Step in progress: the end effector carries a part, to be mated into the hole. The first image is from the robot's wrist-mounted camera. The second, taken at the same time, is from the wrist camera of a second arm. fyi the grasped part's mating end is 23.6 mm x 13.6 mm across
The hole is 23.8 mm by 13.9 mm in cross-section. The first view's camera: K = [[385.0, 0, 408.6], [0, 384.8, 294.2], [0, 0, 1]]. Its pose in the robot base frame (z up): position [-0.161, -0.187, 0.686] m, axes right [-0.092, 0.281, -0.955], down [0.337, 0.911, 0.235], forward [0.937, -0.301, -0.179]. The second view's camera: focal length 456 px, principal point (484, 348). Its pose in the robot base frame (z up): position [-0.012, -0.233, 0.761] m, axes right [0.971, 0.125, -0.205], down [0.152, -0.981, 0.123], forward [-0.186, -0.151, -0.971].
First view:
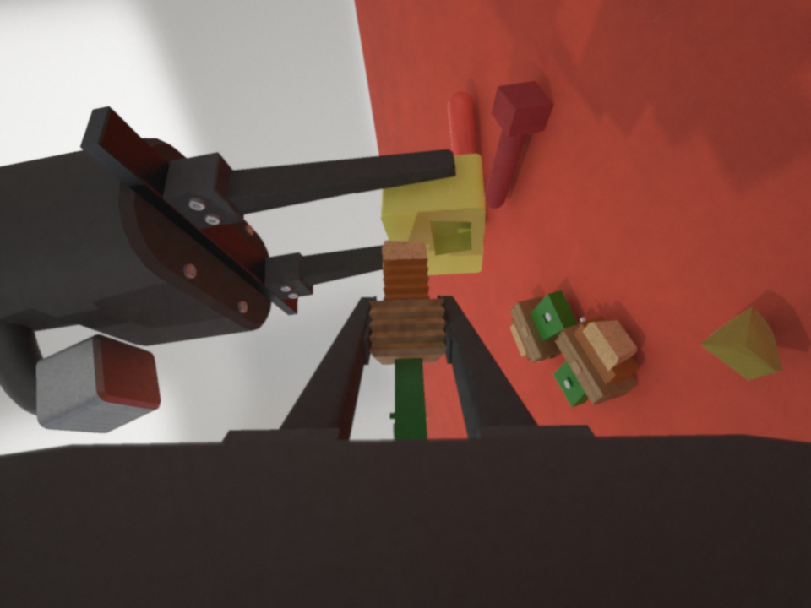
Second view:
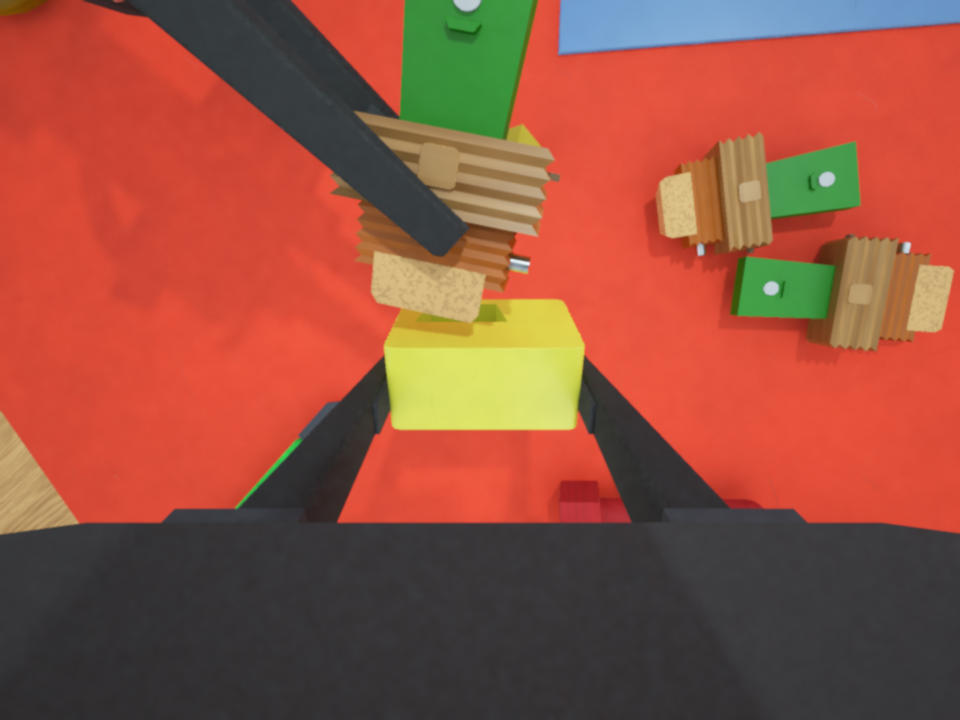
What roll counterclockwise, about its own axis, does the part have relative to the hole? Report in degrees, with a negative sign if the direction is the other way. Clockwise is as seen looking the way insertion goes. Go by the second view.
-8.1
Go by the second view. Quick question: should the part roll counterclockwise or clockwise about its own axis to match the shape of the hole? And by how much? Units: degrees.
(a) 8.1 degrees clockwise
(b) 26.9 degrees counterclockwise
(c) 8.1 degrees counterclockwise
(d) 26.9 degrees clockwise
c
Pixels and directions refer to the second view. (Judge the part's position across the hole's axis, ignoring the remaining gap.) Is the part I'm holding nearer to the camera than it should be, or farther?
It's nearer than it should be.
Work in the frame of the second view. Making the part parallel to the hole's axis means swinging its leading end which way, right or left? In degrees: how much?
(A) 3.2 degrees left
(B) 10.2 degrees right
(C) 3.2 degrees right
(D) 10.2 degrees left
B
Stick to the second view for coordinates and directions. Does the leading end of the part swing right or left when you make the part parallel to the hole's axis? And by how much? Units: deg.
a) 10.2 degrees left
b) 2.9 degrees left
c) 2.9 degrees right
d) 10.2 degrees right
d
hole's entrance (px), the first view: (452, 238)
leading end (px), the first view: (404, 251)
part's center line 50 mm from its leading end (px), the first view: (409, 406)
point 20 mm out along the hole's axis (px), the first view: (454, 289)
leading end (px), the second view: (430, 304)
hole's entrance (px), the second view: (462, 312)
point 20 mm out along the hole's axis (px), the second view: (460, 236)
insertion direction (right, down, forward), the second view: [0.00, 0.91, 0.42]
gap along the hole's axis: 7.8 mm
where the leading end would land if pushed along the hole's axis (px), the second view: (432, 336)
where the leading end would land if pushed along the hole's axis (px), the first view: (405, 231)
